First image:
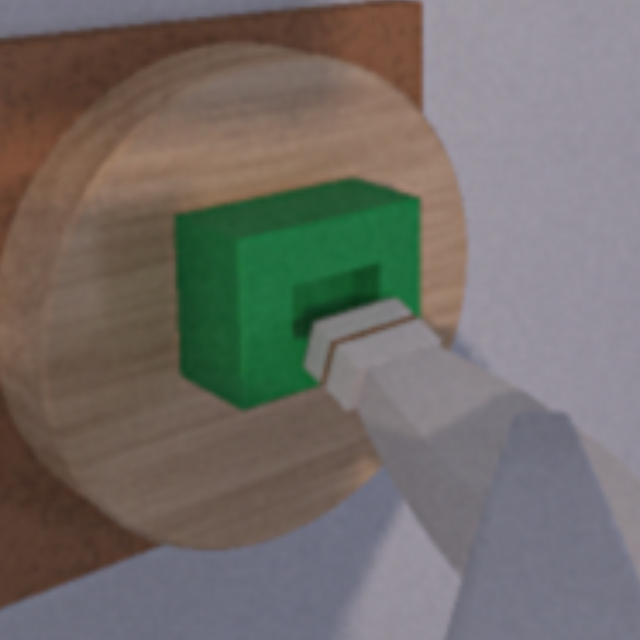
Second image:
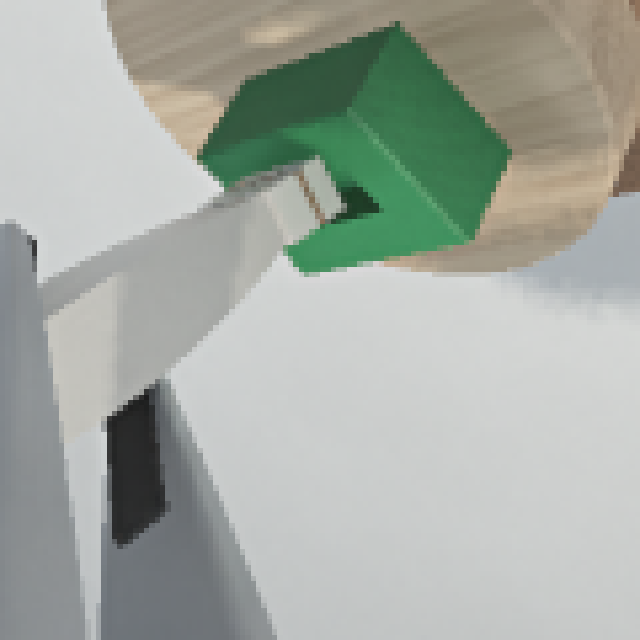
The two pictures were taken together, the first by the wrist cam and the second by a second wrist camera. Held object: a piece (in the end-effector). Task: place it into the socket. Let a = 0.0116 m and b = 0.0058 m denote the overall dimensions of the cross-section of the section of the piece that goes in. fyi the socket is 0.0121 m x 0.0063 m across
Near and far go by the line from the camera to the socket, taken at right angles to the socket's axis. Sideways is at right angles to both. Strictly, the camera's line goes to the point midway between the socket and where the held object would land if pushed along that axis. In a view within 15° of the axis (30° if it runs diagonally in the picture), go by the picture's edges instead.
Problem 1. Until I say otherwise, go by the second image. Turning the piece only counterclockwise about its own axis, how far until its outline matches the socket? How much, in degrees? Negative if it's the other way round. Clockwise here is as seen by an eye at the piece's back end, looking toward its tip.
0
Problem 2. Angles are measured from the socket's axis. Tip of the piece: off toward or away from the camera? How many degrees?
Away, 9°
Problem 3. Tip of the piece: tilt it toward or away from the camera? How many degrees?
Toward, 9°
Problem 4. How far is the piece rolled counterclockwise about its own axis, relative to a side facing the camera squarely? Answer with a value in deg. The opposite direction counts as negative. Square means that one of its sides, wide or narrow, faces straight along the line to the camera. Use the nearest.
-13
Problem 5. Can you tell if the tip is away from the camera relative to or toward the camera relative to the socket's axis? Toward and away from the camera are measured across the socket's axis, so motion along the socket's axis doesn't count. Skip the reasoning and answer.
toward
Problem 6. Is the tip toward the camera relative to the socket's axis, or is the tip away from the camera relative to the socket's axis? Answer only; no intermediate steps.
toward
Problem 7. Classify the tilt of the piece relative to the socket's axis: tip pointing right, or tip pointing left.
right
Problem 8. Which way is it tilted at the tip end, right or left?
right
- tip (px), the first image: (349, 329)
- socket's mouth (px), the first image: (337, 300)
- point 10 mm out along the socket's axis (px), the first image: (394, 324)
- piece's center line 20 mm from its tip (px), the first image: (464, 442)
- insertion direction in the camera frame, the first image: [-0.69, -0.15, 0.71]
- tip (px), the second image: (297, 189)
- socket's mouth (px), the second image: (324, 200)
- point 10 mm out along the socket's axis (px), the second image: (285, 271)
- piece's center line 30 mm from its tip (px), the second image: (92, 329)
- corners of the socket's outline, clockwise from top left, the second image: (267, 189), (344, 168), (384, 211), (305, 230)
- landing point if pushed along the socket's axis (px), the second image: (302, 180)
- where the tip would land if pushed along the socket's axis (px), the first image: (341, 326)
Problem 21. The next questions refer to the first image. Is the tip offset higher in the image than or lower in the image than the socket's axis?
lower
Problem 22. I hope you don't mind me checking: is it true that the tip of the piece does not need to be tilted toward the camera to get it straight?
Yes
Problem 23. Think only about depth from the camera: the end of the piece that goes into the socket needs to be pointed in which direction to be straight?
Away from the camera
